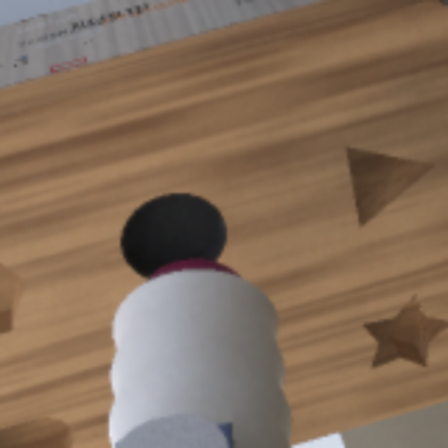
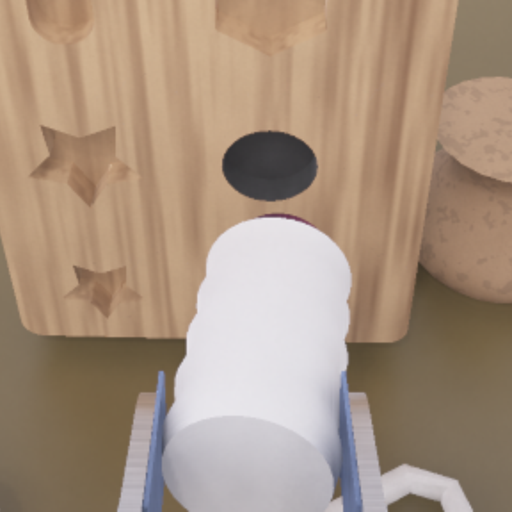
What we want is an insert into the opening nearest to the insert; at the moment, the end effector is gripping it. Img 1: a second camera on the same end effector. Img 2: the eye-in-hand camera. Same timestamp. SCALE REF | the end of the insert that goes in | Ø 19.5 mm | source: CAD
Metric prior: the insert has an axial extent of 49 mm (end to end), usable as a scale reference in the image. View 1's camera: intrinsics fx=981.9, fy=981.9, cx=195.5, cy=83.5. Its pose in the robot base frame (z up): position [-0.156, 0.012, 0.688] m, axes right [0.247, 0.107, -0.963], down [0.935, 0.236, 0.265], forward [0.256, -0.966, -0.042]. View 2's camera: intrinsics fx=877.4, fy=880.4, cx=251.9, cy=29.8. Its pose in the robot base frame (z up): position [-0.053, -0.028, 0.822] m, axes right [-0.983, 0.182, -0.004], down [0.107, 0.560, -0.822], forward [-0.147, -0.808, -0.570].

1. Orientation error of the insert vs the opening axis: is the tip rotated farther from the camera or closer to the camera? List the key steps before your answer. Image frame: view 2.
If it were straight, the insert would be seen about 49° from end-on
It's seen about 41° from end-on
Its tail end leans 49 - 41 = 8° closer to the camera, so its tip points farther from the camera
=> Farther
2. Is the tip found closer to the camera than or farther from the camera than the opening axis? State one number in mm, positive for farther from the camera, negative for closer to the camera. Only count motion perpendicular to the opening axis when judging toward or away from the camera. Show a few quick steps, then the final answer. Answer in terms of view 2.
View 2: tip at [281, 252], opening at [269, 167]
View 1: tip at [194, 299], opening at [174, 239]
Let g be the gap along the axis, d the offset away from view 2's camera, and s the offset to the right in view 2
s ≈ 2.6 mm
In view 2 it looks 16.1 mm out along the axis: 0.69 g + 0.72 d - 0.01 s = 16.1
In view 1 it looks 1.0 mm across the axis (right is positive): 1.0 d - 0.04 s = 1.0
Solving: g = 22.2 mm, d = 1.1 mm
=> 1.1
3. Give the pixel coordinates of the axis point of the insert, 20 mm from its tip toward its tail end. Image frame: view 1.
[199, 395]
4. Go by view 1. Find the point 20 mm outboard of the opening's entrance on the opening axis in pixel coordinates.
[190, 304]
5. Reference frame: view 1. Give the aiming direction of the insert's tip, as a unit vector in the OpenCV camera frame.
[-0.03, -0.55, 0.83]
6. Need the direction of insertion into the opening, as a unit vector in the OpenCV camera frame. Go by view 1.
[-0.16, -0.43, 0.89]
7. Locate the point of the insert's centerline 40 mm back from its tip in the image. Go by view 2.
[254, 426]
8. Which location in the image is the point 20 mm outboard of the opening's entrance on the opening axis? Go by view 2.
[268, 239]
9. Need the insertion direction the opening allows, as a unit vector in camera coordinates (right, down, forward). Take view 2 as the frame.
[0.03, -0.57, 0.82]
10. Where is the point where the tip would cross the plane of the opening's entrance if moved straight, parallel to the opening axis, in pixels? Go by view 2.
[282, 171]
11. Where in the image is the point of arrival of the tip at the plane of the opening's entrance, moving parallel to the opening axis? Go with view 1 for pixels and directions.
[176, 226]
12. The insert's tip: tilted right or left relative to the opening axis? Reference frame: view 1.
Right
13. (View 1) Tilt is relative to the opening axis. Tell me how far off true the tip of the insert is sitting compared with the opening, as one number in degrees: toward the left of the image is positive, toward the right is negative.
-8°
